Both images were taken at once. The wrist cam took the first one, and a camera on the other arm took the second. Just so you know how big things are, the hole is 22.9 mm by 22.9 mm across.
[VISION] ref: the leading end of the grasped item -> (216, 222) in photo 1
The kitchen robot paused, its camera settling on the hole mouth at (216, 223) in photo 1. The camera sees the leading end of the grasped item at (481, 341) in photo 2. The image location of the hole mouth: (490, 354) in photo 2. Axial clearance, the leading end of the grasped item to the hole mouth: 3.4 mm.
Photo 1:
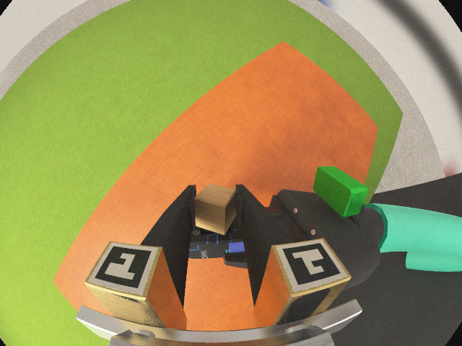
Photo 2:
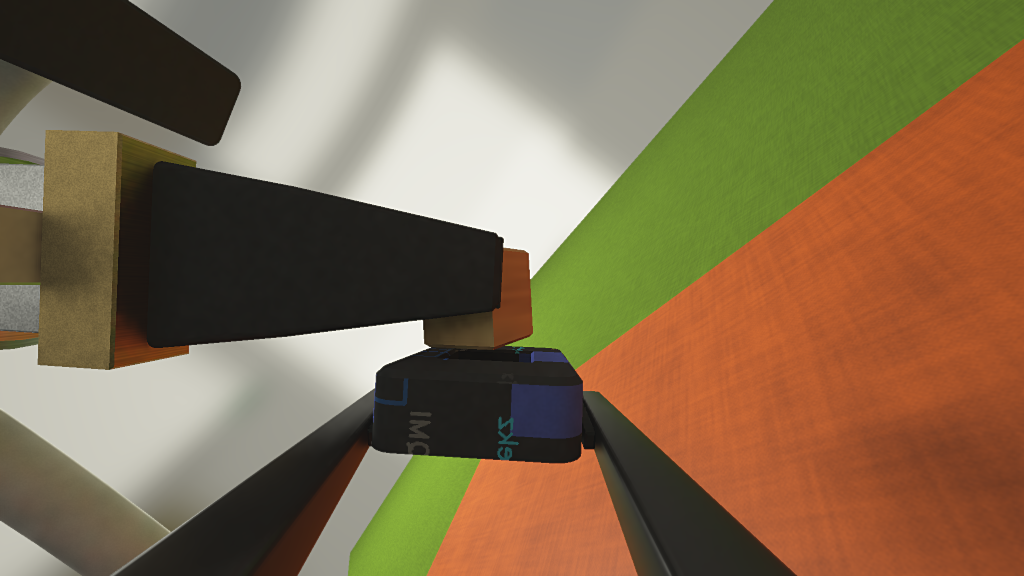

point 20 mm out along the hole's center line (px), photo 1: (214, 201)
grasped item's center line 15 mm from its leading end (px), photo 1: (216, 205)
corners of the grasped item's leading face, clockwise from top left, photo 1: (210, 210), (233, 217), (223, 234), (197, 226)
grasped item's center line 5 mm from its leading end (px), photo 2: (480, 324)
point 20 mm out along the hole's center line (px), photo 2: (493, 283)
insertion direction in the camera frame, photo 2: [-0.04, 1.00, -0.06]
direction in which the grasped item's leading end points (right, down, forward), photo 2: [0.05, 1.00, 0.01]
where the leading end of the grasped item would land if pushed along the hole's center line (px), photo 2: (480, 353)
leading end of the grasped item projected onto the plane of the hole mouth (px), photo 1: (216, 225)

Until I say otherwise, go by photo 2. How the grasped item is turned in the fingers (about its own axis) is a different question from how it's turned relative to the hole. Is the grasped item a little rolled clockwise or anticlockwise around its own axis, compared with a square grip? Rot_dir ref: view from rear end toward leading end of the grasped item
clockwise

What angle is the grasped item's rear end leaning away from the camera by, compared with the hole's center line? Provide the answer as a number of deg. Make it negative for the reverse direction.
-4

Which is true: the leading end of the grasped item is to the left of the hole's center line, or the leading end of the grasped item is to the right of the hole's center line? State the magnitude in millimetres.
left, 2.8 mm

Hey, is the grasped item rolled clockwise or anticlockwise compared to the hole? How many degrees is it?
clockwise, 25°

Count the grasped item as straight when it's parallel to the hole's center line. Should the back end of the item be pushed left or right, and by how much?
Right, 5°

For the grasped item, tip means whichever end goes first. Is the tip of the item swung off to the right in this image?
Yes.

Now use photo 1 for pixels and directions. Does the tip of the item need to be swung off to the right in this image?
Yes.

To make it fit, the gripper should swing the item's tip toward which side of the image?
Right
